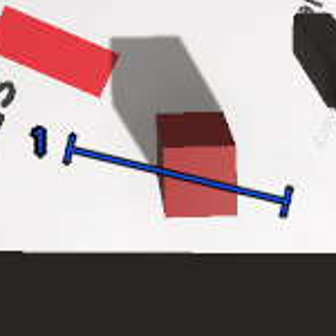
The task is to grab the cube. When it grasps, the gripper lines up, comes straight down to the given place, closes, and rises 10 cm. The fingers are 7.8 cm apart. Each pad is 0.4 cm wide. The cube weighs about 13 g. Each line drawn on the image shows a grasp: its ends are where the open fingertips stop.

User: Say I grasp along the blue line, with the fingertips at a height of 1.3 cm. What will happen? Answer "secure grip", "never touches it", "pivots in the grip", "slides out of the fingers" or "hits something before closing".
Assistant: secure grip
